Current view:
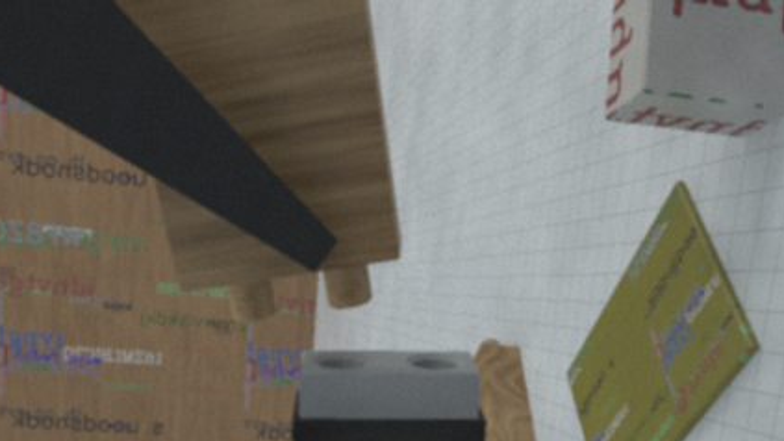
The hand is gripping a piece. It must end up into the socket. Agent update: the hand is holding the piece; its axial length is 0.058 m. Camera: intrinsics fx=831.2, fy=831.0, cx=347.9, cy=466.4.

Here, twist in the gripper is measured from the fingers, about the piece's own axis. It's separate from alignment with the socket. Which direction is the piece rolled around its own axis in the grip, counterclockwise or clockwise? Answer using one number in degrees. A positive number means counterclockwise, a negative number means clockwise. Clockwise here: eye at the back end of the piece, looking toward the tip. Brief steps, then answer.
Across its tip, its midline runs from (235, 320) to (372, 300)
Square in the fingers, that would run from (234, 325) to (370, 296)
So it's rolled about 16° clockwise
So: -16
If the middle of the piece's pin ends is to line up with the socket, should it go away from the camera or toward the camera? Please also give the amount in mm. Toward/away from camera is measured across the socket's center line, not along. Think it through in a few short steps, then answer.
Tip at (303, 310), socket at (388, 360)
Gap along the axis ≈ 9.9 mm
Pushed straight in, it lands at (304, 361)
Its miss has a component of 1.2 px toward the camera
Scale that way ≈ 1.46 px/mm
Offset = 1.2 / 1.46 = 0.8 mm
So: away, 0.8 mm
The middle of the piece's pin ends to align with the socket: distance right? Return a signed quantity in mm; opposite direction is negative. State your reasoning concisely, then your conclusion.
Tip at (303, 310), socket at (388, 360)
Gap along the axis ≈ 9.9 mm
Pushed straight in, it lands at (304, 361)
Its miss has a component of 84.2 px left
Scale that way ≈ 5.16 px/mm
Offset = 84.2 / 5.16 = 16.3 mm
So: 16.3
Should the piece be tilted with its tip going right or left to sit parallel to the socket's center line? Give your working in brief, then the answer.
Tip at (303, 310)
50 mm back along its center line: (248, 14)
If it were straight, that would be at (298, 9)
The difference has a component of 50.5 px left
At about 6.07 px/mm, that's 50.5 / 6.07 = 8.3 mm
Its back end leans asin(8.3 / 50) = 10° that way, so its tip points right
So: left
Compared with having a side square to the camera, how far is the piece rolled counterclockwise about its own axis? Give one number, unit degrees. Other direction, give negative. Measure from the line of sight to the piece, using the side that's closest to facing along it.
-10
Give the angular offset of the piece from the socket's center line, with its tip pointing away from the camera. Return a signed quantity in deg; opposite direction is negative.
0
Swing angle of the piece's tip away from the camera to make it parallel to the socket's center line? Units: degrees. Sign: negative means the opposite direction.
0
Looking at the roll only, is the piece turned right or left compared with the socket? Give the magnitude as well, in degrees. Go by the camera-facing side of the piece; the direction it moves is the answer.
left, 4°
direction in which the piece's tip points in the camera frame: [0.16, 0.91, 0.39]
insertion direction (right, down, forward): [-0.01, 0.92, 0.40]
